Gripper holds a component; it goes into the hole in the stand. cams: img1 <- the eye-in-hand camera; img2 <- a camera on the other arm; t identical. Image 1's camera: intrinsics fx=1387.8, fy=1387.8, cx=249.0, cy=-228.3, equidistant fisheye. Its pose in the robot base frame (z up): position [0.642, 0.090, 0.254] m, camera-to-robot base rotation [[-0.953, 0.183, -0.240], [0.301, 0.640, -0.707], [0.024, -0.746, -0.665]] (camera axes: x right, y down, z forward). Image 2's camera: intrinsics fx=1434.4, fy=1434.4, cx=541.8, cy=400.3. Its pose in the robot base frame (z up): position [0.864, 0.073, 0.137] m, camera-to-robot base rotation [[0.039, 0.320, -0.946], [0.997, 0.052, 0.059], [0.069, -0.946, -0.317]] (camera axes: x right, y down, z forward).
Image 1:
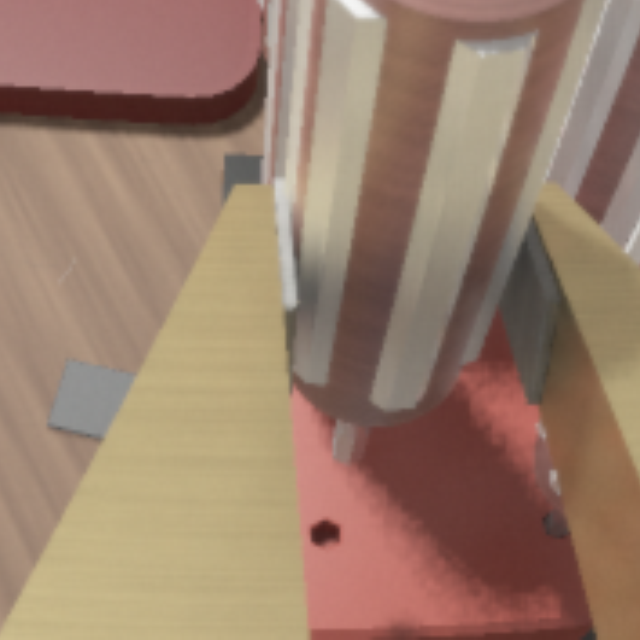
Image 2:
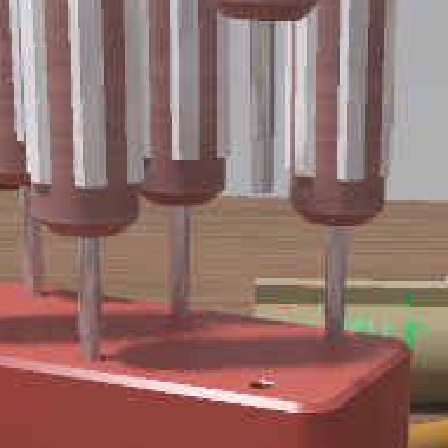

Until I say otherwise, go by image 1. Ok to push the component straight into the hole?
Yes. It's lined up and straight, so push it straight in.
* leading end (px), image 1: [347, 451]
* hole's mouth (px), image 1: [326, 534]
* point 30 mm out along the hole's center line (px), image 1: [342, 468]
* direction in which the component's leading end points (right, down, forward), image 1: [-0.02, 0.75, 0.66]
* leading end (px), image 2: [262, 191]
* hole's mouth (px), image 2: [261, 384]
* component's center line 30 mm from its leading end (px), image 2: [262, 18]
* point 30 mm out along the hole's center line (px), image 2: [262, 226]
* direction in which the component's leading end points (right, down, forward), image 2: [-0.07, 0.95, 0.32]
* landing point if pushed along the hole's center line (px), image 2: [260, 384]
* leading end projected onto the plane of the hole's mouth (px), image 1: [326, 533]
